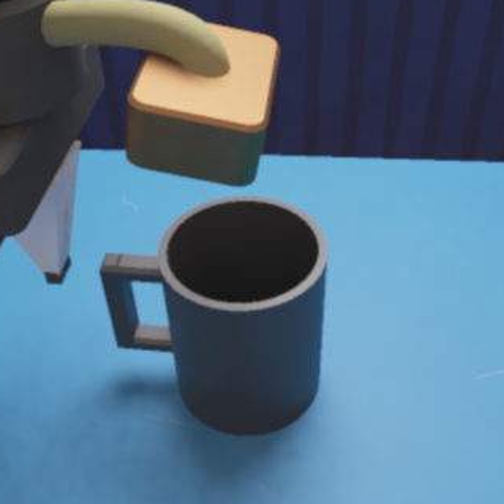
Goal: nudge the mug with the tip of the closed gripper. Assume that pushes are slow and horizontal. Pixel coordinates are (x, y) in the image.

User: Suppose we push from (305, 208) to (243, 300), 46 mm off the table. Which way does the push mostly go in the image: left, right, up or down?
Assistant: down

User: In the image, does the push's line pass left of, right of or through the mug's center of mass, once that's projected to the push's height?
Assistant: Through it

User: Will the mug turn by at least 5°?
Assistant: No
